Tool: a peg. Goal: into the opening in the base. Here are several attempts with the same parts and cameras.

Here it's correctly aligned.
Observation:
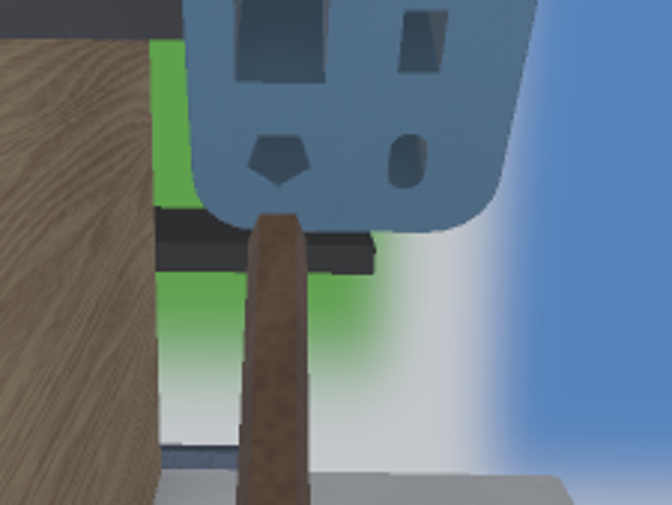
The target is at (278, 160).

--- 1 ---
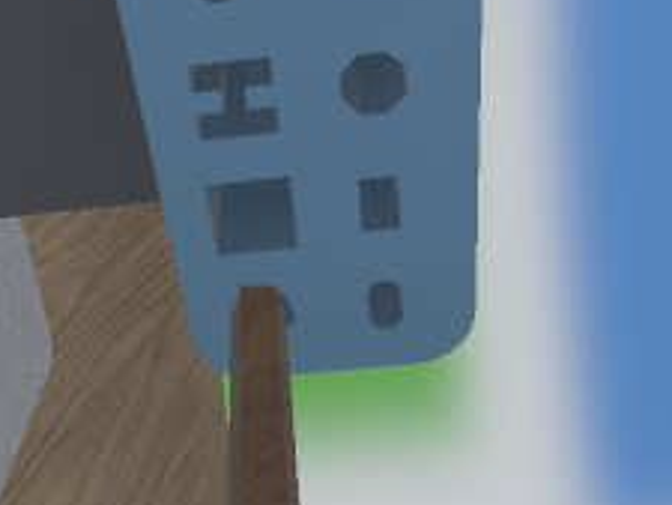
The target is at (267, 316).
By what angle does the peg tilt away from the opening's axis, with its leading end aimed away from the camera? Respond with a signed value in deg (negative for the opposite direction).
7.9

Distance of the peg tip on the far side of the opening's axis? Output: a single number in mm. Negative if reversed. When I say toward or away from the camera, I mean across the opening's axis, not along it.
-11.0

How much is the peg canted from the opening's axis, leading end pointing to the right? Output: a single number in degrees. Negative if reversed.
-1.4
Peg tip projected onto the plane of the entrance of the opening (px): (258, 257)
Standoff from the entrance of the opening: 11.3 mm

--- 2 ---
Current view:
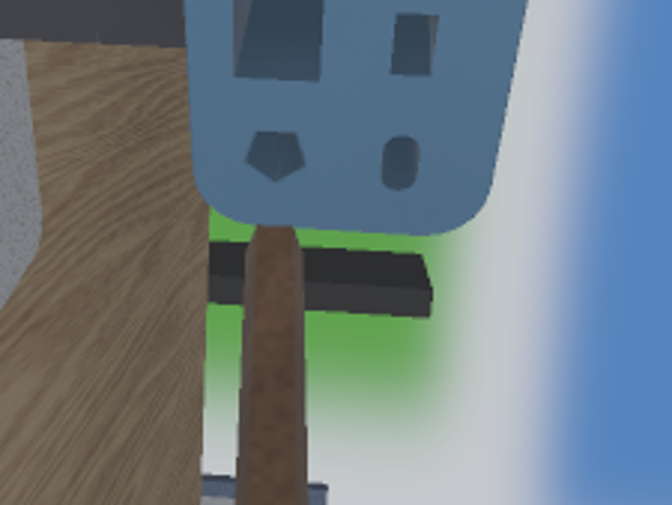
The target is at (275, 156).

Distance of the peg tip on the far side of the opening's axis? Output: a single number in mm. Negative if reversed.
0.2

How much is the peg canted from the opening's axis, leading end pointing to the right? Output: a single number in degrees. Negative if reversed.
-4.8
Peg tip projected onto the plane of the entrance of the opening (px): (287, 159)
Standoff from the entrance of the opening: 20.4 mm

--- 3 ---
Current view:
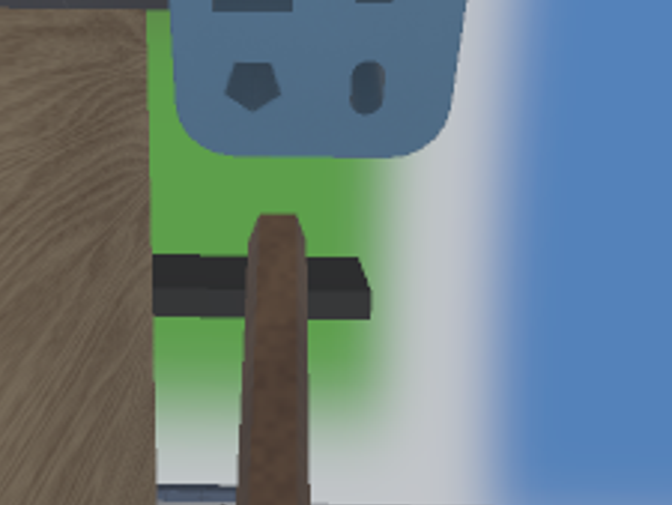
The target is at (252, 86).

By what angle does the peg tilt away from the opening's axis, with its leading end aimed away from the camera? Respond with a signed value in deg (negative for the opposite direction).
-2.9

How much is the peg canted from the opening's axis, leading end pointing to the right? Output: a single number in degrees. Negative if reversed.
0.0
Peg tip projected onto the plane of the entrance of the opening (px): (279, 87)
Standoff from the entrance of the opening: 38.5 mm

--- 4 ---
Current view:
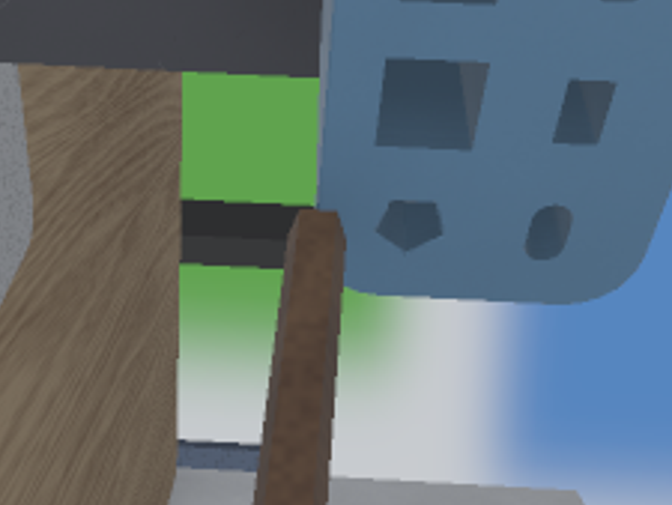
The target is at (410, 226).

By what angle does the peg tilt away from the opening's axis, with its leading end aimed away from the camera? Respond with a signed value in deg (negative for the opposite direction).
-0.3

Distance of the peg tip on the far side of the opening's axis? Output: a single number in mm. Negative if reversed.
-2.4

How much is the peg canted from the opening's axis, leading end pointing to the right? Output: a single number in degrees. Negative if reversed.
2.8
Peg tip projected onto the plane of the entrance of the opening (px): (318, 215)
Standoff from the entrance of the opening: 2.9 mm

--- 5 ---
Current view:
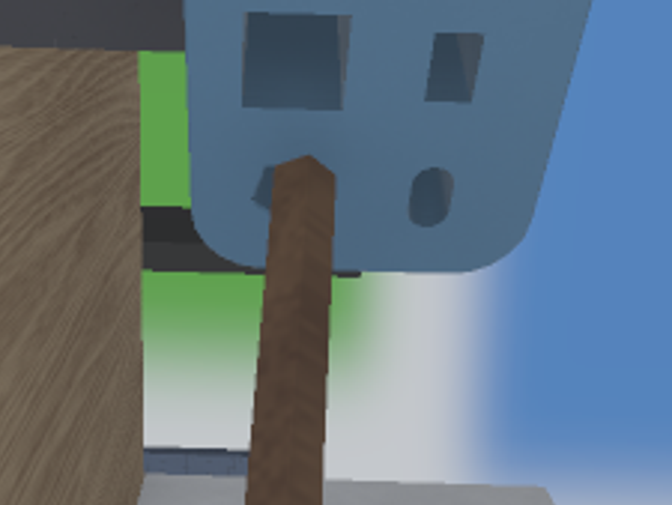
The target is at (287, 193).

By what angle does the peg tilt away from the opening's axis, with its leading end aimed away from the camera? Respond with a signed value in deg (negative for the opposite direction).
-10.1

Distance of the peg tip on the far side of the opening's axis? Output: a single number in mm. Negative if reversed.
-4.0

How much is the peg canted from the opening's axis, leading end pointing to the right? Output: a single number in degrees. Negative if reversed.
3.1
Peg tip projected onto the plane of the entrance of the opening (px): (303, 166)
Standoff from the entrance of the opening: 2.3 mm

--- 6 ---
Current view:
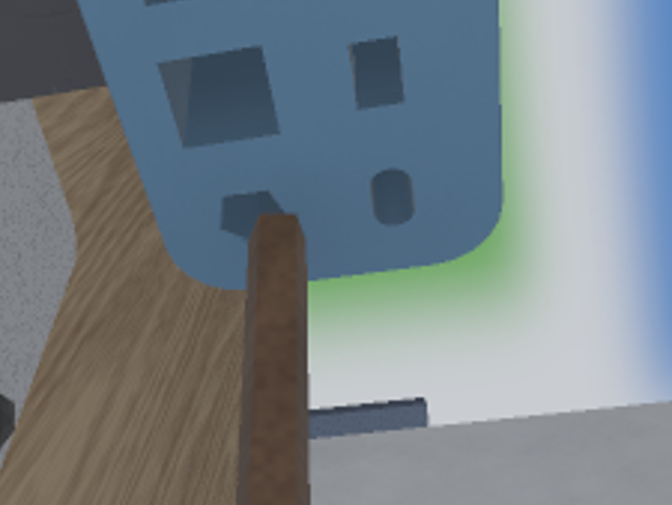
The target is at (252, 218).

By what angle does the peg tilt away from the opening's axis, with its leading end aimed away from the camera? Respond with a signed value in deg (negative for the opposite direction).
2.8

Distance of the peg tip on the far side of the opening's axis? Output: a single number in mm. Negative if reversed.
2.1

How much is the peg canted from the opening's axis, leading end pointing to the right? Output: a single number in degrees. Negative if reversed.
0.4
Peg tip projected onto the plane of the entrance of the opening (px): (277, 231)
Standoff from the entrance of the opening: 0.5 mm

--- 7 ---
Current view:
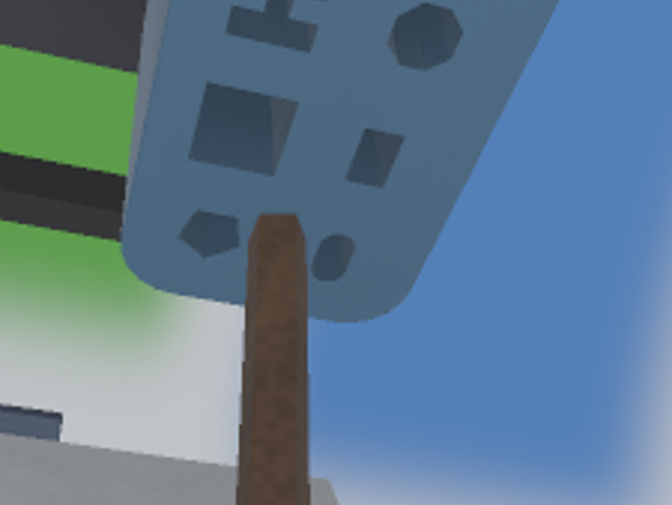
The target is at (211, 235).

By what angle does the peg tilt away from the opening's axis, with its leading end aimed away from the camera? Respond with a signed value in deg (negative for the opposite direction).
1.7

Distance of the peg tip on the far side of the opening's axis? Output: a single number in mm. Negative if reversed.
-8.1

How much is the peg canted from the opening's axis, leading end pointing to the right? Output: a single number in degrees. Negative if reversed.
2.5
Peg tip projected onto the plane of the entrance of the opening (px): (275, 189)
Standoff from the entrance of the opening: 9.1 mm
